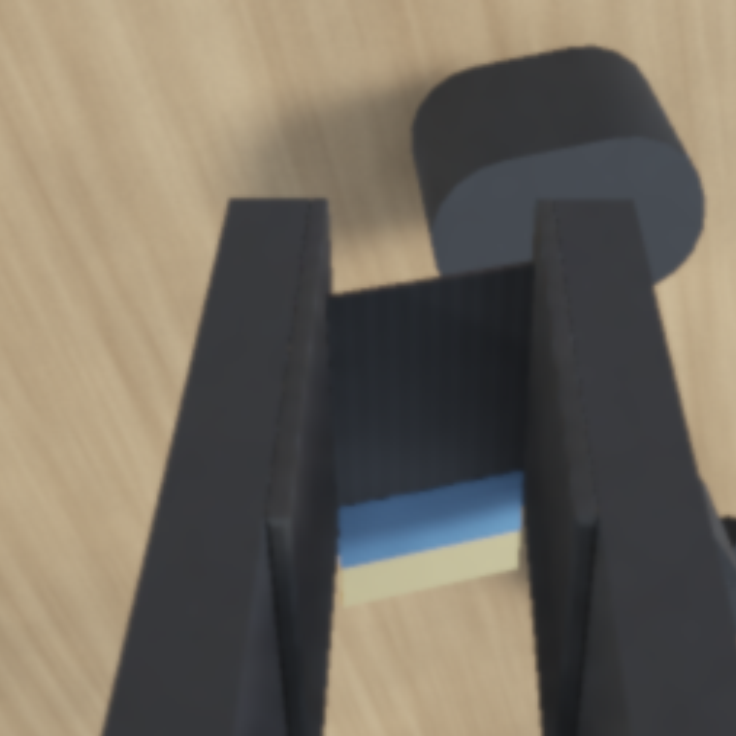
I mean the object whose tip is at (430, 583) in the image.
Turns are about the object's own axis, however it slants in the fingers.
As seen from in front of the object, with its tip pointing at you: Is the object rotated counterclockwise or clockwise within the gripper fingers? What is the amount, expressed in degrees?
Clockwise, 16°
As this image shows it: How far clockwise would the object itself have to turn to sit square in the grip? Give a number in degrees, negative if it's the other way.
16
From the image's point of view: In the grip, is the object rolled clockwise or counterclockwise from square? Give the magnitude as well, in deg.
Counterclockwise, 16°
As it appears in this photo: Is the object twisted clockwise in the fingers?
No
